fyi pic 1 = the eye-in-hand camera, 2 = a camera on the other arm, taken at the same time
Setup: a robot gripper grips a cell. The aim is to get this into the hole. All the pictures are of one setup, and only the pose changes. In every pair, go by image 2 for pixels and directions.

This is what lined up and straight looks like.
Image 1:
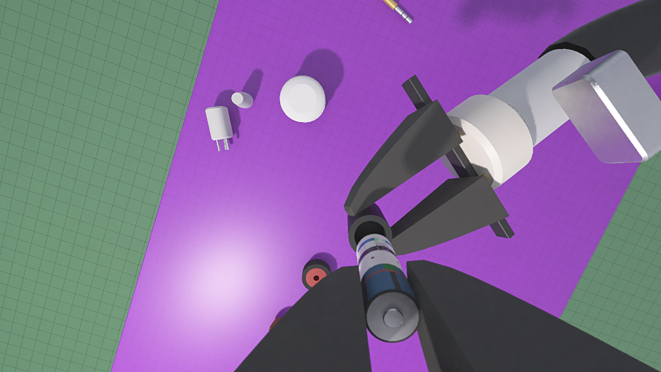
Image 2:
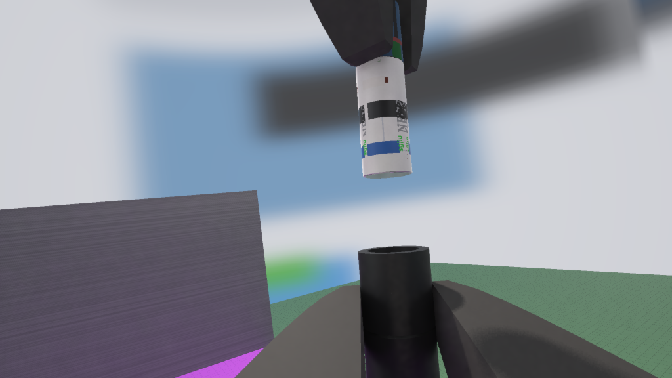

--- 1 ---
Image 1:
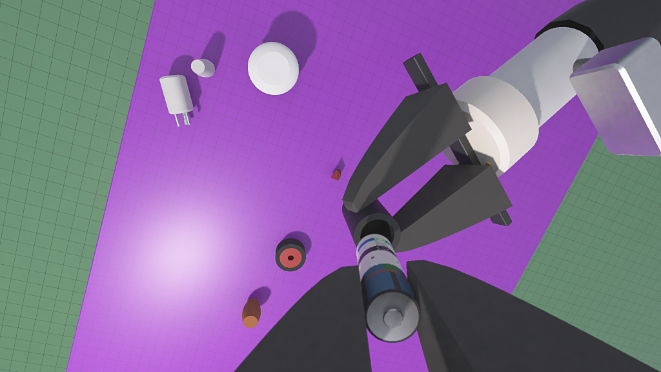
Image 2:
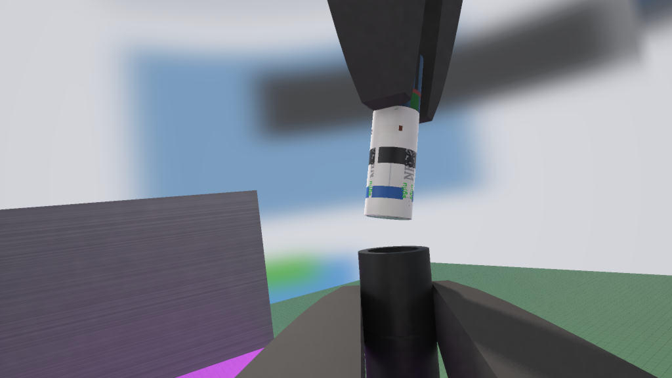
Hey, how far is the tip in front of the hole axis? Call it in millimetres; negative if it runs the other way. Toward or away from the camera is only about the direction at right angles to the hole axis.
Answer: -5.3
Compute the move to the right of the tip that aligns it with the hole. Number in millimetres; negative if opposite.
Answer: 1.1
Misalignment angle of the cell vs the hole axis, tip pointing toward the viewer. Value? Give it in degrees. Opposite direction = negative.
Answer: 4
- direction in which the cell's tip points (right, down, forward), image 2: [-0.10, 0.99, -0.13]

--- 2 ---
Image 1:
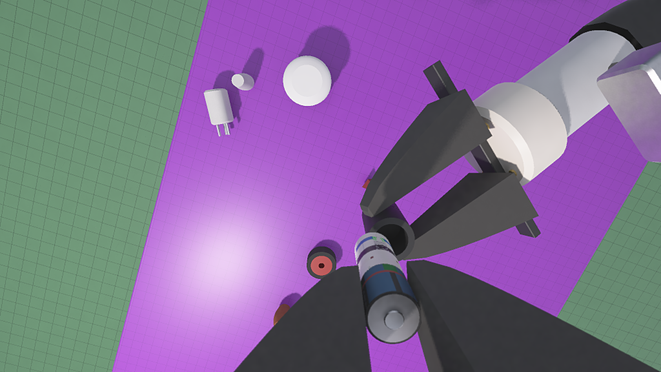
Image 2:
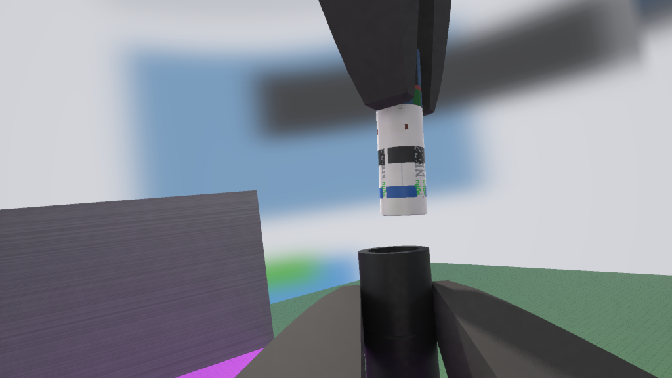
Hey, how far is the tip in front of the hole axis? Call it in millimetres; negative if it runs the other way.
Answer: -10.0
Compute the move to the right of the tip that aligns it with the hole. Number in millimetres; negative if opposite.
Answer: -5.0
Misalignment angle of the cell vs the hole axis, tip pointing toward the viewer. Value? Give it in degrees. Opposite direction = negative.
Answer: -2
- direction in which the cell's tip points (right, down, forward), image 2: [0.04, 1.00, -0.05]

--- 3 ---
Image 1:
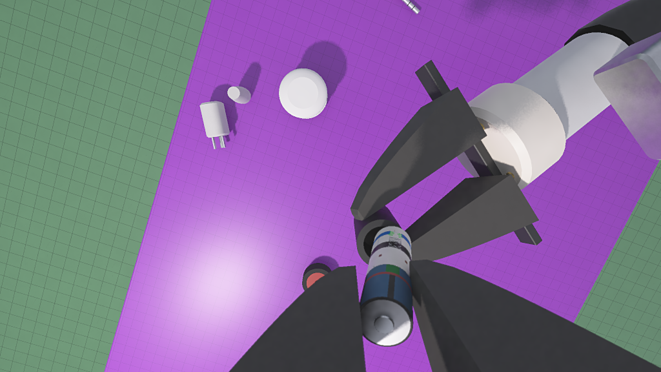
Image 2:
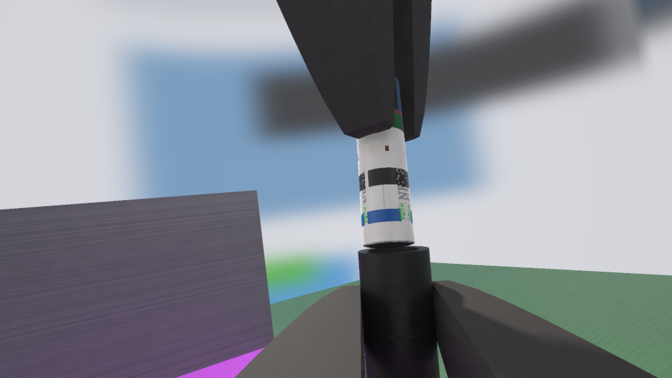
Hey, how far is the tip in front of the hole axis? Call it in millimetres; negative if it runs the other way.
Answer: 5.0
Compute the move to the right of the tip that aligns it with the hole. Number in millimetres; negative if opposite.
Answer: 1.4
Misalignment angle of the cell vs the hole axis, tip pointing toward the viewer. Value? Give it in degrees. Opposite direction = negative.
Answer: 12
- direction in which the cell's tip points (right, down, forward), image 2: [0.04, 0.96, -0.29]

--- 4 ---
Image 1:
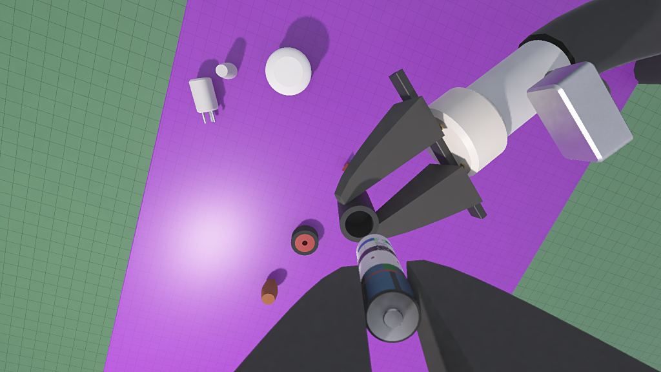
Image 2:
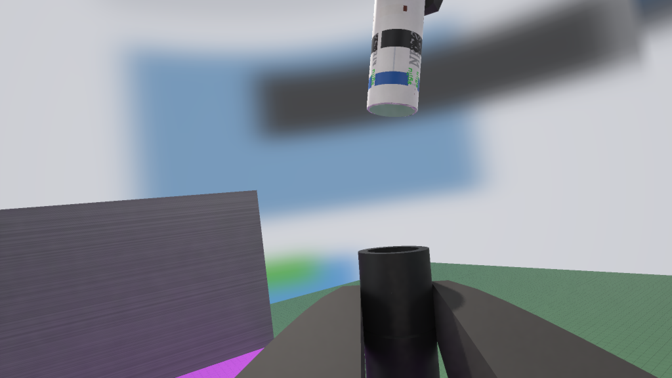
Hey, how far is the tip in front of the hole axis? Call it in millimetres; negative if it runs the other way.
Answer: 4.9
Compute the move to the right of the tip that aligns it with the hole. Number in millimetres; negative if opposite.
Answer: -3.4
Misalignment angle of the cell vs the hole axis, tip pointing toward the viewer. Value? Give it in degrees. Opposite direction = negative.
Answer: -1
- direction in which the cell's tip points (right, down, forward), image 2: [-0.08, 1.00, -0.05]
